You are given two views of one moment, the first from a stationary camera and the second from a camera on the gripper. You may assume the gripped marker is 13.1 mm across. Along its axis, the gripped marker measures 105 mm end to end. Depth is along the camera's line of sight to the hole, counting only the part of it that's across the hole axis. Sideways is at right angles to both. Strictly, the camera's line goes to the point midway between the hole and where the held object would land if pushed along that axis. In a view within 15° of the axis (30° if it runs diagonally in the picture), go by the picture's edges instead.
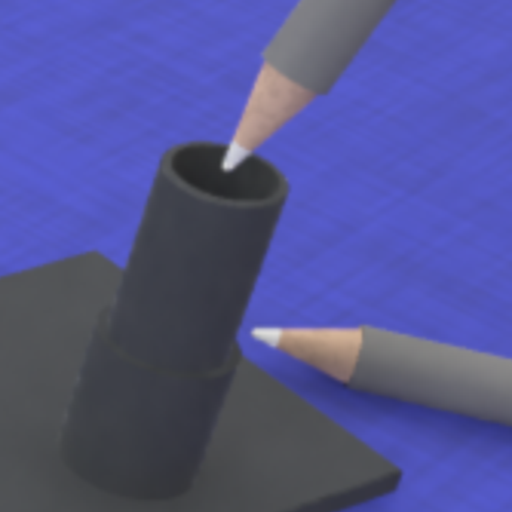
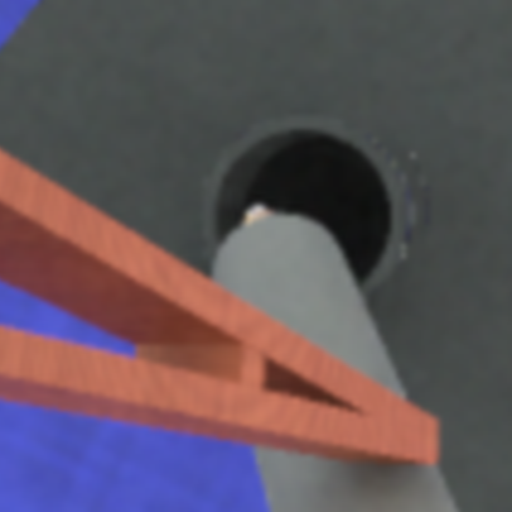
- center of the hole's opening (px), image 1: (225, 172)
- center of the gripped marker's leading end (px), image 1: (225, 168)
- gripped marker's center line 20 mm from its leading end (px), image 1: (294, 74)
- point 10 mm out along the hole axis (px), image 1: (242, 124)
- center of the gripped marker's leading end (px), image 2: (256, 213)
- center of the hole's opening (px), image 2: (302, 217)
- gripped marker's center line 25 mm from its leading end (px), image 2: (284, 293)
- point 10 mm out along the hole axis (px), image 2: (295, 218)
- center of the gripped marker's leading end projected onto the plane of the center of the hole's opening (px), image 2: (259, 213)
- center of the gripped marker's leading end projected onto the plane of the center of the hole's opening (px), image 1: (220, 184)
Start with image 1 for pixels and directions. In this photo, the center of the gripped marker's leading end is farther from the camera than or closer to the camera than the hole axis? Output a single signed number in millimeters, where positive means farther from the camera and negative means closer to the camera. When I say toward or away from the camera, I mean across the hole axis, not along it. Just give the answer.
-4.7
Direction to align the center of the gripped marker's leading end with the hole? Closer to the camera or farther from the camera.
farther
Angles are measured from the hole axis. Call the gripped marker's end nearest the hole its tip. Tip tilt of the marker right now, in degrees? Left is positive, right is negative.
+16.6°
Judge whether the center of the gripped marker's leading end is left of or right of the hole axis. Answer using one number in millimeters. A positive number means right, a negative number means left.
-0.1
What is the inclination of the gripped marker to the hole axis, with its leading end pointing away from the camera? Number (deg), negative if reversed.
-12.8
